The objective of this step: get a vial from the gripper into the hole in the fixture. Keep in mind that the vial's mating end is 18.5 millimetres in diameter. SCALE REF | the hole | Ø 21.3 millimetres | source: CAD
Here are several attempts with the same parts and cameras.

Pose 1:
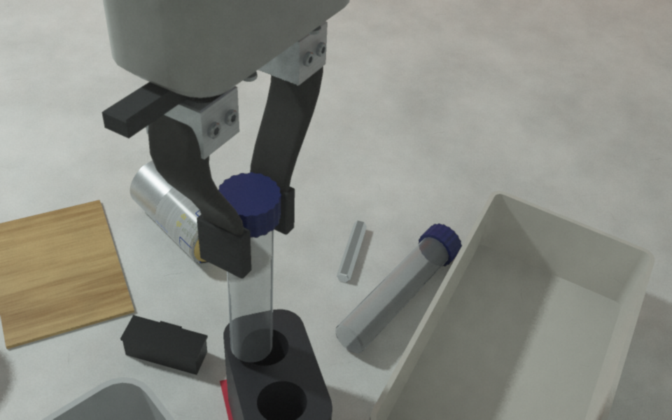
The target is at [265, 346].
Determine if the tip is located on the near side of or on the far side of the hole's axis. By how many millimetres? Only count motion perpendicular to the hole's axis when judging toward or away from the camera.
near side, 2.0 mm

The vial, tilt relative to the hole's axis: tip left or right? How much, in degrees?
left, 1 deg

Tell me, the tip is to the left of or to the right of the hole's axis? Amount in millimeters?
left, 6.1 mm
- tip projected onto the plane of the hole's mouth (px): [251, 351]

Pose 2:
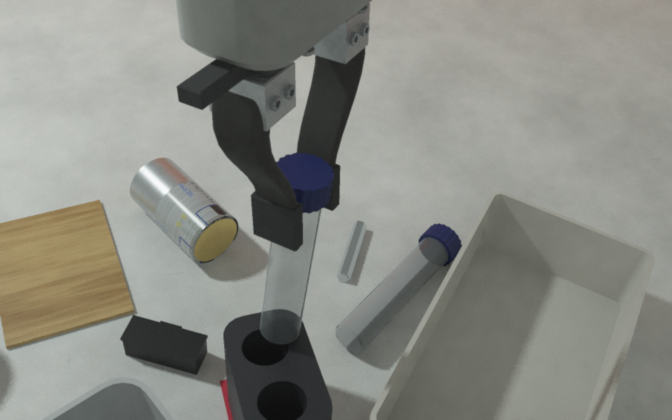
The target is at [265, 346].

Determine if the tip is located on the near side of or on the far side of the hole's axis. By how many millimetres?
far side, 8.5 mm

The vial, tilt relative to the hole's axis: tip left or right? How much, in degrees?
left, 6 deg

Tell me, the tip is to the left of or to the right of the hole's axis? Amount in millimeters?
right, 6.7 mm
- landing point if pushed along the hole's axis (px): [279, 331]

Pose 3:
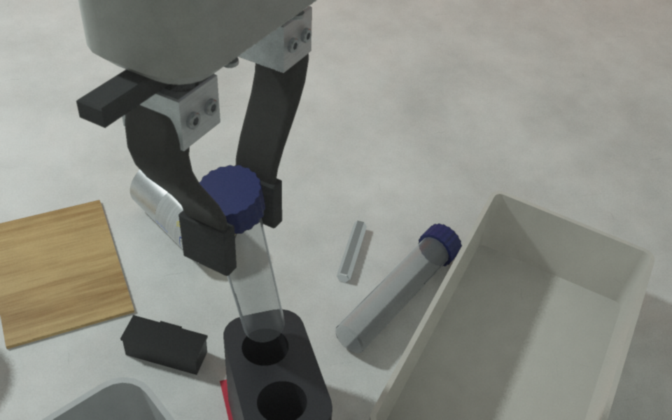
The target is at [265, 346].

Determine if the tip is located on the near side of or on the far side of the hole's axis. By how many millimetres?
far side, 2.9 mm

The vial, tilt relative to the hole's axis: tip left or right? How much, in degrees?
right, 7 deg

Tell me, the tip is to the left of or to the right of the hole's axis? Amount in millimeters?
left, 0.2 mm
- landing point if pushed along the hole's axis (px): [264, 341]

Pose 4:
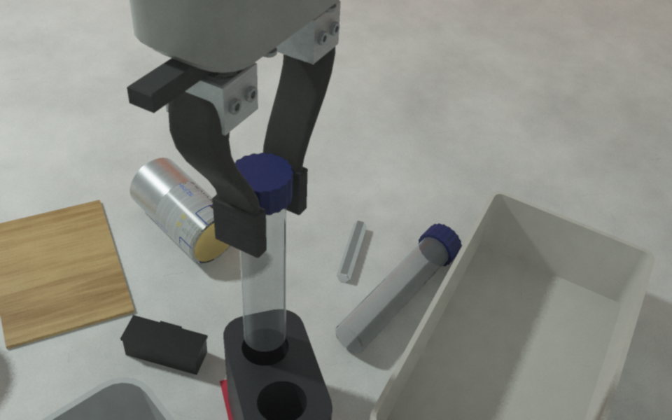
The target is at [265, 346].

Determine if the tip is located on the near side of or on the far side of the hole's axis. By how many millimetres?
0.0 mm

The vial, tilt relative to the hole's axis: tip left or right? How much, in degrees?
0 deg

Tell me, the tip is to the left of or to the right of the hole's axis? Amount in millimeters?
0.0 mm
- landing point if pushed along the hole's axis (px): [265, 346]

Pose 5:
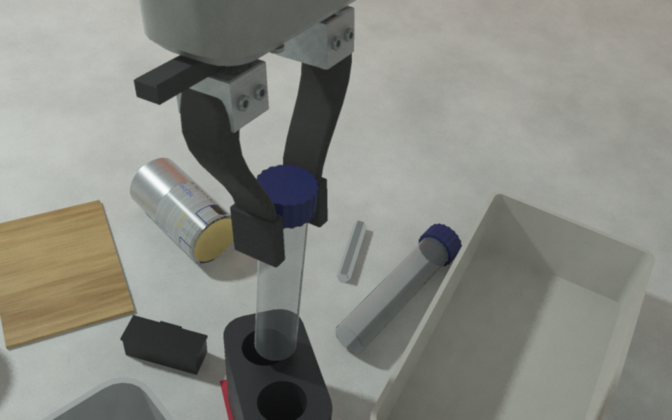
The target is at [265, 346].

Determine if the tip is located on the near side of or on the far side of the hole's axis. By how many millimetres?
near side, 3.6 mm

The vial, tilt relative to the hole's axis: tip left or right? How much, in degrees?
left, 3 deg

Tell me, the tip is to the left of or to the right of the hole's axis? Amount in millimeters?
right, 4.6 mm
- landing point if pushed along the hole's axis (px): [275, 352]

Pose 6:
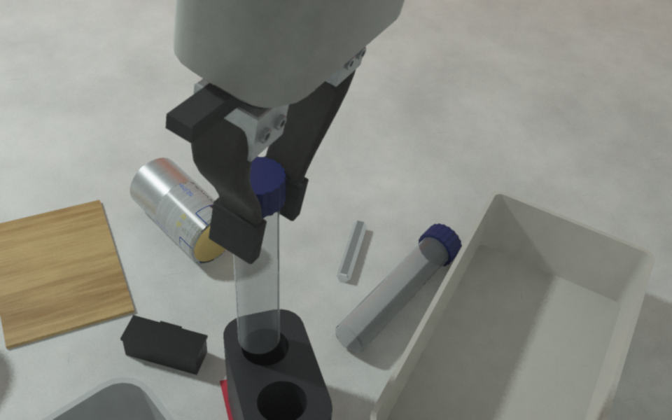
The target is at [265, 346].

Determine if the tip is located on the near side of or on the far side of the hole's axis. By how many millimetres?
near side, 0.3 mm

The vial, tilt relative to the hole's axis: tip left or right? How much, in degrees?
0 deg

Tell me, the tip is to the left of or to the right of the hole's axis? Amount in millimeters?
left, 2.6 mm
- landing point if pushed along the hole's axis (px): [259, 347]

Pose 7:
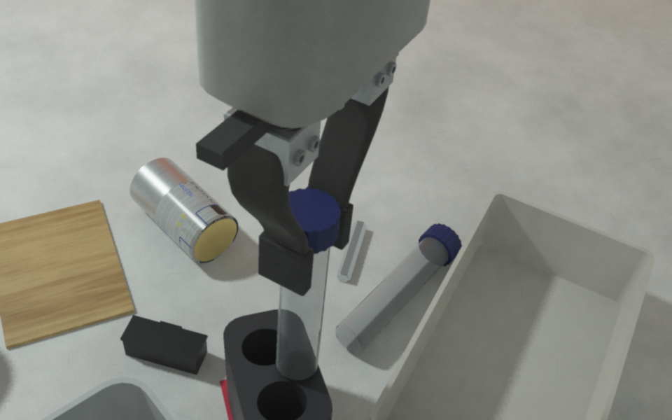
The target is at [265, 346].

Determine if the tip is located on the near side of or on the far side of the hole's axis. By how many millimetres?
near side, 10.7 mm

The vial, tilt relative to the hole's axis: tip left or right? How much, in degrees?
left, 2 deg

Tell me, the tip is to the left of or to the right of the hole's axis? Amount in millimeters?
right, 14.2 mm
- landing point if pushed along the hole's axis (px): [297, 365]

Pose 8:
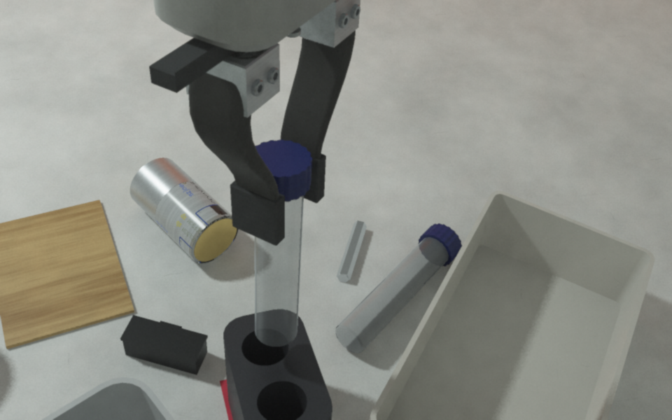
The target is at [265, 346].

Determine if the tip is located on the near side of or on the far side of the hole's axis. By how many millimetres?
near side, 3.3 mm

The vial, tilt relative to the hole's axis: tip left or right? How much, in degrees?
left, 1 deg

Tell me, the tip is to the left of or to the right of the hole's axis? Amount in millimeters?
right, 4.9 mm
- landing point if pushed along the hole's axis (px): [276, 352]
